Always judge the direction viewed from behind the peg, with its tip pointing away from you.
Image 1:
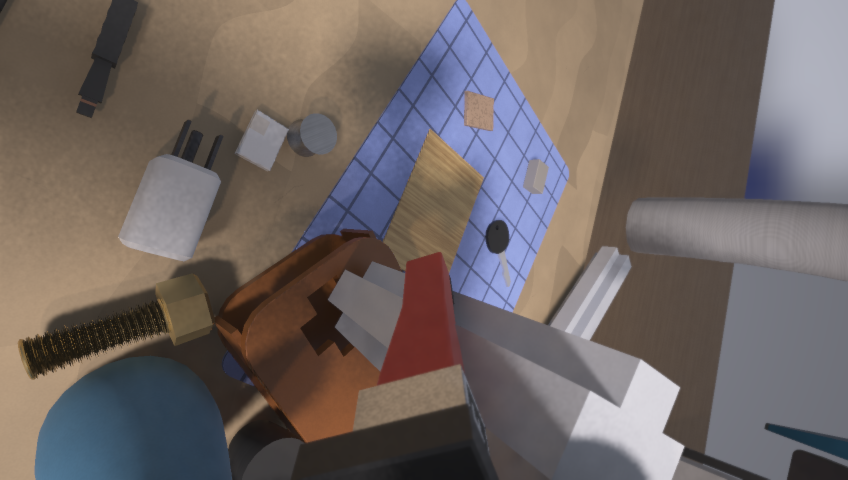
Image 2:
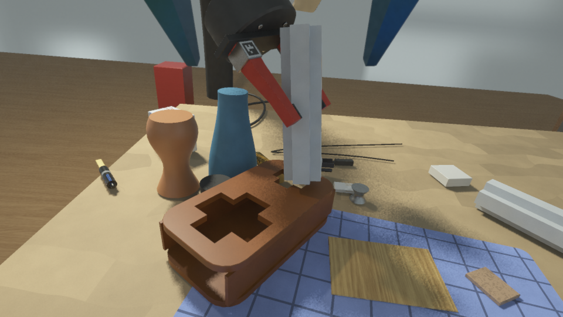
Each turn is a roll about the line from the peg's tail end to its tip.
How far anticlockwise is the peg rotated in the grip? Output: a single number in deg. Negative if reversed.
30.3
